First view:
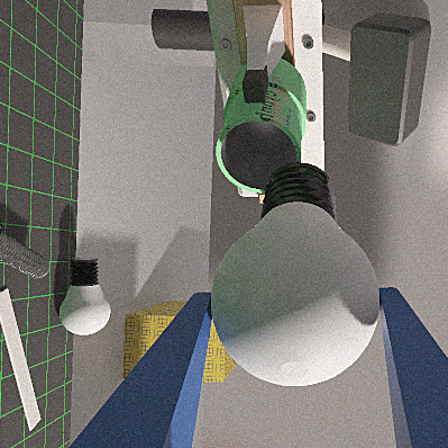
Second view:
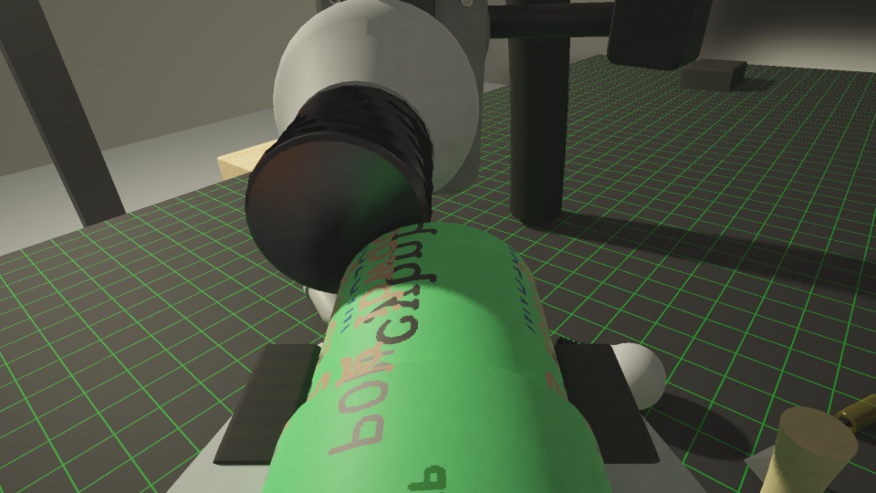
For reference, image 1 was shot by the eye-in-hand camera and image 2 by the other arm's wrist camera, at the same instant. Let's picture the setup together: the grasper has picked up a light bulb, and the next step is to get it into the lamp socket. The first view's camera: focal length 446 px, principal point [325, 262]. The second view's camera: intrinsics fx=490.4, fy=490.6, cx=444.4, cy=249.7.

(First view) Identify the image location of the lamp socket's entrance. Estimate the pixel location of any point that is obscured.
[258, 157]
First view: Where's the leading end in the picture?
[299, 191]
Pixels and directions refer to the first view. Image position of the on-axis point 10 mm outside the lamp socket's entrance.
[256, 171]
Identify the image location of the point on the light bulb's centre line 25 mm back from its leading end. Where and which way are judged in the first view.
[298, 233]
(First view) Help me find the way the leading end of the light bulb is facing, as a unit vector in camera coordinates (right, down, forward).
[-0.02, -0.67, 0.74]
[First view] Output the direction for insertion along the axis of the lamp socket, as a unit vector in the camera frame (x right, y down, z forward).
[-0.02, -0.67, 0.74]
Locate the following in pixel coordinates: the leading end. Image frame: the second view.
[337, 224]
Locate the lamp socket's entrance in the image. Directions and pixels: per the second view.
[438, 309]
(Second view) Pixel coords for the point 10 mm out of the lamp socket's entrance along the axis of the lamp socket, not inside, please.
[438, 271]
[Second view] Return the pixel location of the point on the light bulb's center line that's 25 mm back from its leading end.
[361, 156]
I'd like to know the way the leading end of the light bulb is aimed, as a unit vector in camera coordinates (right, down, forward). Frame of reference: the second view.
[0.01, 0.53, -0.85]
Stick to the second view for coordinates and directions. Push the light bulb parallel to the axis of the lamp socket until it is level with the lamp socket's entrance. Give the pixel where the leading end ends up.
[335, 228]
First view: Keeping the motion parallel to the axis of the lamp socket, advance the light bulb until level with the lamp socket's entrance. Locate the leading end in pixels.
[300, 189]
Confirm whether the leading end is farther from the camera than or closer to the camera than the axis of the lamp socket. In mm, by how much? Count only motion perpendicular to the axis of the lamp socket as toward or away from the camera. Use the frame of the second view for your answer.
11.1 mm closer
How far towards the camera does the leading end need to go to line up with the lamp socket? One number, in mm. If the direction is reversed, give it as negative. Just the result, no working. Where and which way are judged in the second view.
-11.1
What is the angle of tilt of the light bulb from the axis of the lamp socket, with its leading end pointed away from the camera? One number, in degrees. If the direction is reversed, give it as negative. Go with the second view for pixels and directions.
0
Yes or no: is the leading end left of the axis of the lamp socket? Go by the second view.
yes
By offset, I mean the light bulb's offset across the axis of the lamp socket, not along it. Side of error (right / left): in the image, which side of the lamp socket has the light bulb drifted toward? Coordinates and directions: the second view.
Left
